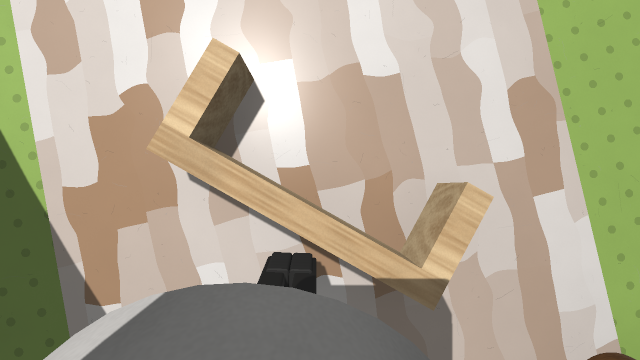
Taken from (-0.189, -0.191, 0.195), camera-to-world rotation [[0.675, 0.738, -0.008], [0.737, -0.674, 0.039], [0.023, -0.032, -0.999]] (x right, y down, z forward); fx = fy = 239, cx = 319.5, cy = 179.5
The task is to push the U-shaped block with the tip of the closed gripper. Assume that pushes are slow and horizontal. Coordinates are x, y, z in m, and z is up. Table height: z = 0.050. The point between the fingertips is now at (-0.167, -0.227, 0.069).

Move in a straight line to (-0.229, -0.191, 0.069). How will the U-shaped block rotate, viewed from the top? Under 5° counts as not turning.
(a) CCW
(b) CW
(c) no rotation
b

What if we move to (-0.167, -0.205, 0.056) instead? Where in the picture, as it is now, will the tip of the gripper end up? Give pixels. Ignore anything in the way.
(322, 230)

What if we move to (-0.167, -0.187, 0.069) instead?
(347, 211)

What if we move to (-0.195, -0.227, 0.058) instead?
(262, 221)

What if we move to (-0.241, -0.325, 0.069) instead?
(51, 289)
